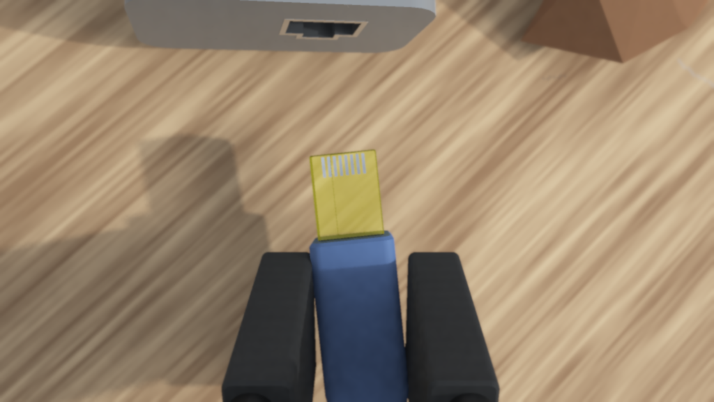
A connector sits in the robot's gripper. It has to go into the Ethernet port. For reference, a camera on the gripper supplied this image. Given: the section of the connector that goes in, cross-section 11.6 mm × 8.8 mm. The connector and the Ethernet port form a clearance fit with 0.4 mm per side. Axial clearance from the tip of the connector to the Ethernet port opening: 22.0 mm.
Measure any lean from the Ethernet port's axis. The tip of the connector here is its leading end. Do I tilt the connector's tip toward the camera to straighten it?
No.

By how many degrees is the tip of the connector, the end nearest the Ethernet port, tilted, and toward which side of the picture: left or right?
4.1° to the left

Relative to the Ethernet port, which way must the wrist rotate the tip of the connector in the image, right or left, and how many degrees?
Right, 4.1 degrees

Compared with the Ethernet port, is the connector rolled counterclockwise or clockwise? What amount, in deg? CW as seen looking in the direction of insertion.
counterclockwise, 12.7°

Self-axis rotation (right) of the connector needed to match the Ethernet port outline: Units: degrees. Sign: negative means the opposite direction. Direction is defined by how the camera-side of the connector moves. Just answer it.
12.7

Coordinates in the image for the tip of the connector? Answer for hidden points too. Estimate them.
(342, 153)

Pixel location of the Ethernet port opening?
(322, 28)

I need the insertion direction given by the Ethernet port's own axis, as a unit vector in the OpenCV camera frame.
[-0.03, -1.00, 0.03]

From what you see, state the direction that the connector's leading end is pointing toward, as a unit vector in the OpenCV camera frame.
[-0.10, -0.99, -0.04]

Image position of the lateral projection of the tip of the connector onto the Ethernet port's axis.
(326, 152)

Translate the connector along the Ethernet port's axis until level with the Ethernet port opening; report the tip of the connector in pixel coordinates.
(338, 30)
